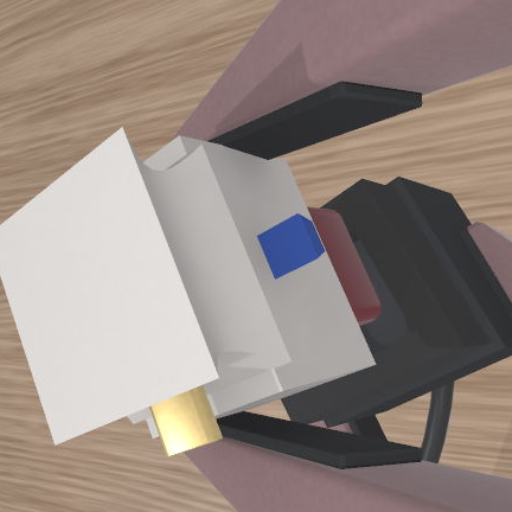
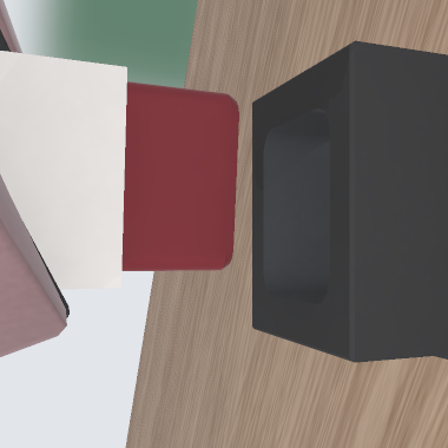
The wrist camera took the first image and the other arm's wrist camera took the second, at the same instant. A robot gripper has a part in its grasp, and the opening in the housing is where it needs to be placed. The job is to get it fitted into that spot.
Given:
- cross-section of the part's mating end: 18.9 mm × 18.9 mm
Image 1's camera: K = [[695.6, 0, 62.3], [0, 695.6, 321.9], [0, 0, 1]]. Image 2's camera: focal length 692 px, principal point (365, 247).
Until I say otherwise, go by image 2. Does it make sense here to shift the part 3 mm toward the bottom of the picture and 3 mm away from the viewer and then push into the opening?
No. That move goes the wrong way. Swing the part's back end 3° away from the viewer, pivoting on its leading end. Turn it 6° anticlockwise, as seen from its back end. Move the part 3 mm toward the bottom of the picture and 3 mm toward the viewer. Then guide it straight in.
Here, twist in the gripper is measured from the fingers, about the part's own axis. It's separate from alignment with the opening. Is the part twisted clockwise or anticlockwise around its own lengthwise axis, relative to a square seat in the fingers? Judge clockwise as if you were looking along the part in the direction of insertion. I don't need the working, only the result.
Anticlockwise
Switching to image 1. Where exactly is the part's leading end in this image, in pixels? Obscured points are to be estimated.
(308, 284)
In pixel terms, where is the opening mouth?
(325, 308)
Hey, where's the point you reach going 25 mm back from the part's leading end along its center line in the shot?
(228, 288)
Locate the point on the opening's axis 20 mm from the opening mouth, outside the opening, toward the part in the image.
(267, 309)
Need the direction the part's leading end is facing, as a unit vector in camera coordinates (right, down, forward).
[0.70, -0.06, 0.71]
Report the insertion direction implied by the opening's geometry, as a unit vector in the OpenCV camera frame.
[0.72, -0.02, 0.70]
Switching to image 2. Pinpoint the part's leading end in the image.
(210, 181)
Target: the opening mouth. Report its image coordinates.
(292, 209)
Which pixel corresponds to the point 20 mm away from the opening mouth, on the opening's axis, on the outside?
(115, 204)
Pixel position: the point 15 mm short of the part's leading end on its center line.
(72, 173)
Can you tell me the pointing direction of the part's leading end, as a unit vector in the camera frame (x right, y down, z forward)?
[0.87, 0.01, 0.50]
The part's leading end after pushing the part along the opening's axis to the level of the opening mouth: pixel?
(284, 184)
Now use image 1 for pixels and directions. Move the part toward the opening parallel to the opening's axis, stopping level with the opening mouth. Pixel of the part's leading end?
(333, 285)
